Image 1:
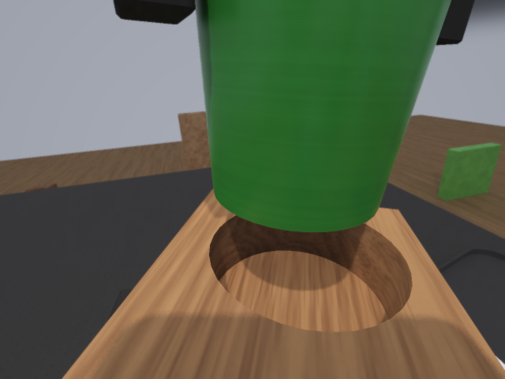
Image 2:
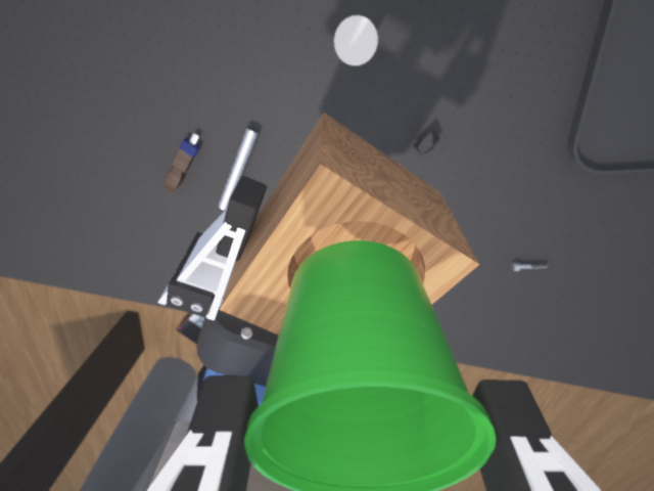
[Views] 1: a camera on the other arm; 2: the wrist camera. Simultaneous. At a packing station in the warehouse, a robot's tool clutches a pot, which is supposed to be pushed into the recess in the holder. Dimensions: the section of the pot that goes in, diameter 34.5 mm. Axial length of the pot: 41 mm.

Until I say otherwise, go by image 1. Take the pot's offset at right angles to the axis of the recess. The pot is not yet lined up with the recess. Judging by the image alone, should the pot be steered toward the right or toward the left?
Toward the right
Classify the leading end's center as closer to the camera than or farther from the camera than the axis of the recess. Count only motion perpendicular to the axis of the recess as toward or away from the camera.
Farther
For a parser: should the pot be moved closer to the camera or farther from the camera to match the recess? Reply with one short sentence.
It should be moved closer to the camera.
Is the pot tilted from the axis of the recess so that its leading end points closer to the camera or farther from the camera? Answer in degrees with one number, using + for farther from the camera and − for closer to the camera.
0
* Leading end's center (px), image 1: [293, 188]
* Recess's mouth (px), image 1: [305, 248]
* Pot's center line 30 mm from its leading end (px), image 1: [310, 30]
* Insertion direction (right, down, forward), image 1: [-0.04, 0.91, 0.41]
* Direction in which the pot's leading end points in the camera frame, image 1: [-0.04, 0.91, 0.41]
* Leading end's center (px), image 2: [355, 292]
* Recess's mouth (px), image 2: [355, 279]
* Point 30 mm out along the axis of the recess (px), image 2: [362, 363]
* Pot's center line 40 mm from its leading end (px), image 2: [367, 450]
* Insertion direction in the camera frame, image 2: [0.01, -0.59, 0.81]
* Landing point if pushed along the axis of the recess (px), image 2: [353, 264]
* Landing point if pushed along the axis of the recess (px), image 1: [288, 235]
